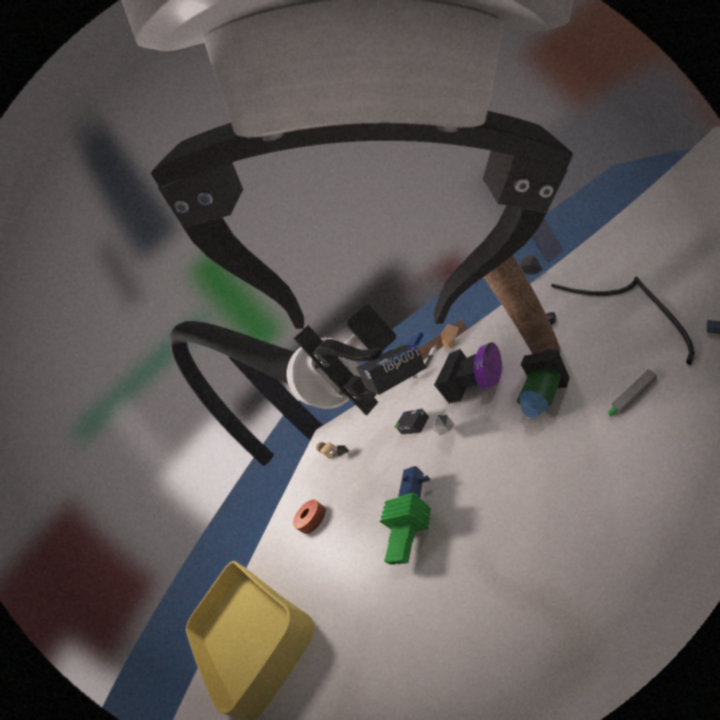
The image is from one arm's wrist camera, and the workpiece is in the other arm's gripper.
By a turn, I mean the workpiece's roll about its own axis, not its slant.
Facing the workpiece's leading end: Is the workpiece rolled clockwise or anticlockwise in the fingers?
clockwise
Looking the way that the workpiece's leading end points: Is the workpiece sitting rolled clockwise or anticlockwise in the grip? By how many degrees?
17° anticlockwise
